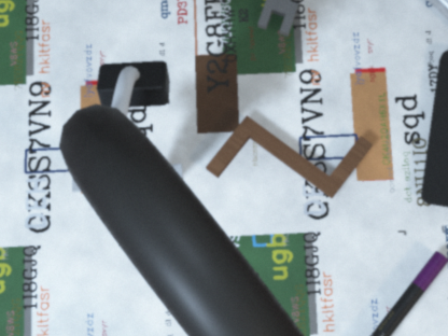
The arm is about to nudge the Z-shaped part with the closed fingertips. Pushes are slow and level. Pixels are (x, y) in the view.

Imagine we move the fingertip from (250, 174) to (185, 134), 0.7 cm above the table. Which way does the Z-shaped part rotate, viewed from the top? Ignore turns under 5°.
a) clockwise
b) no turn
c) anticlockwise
a
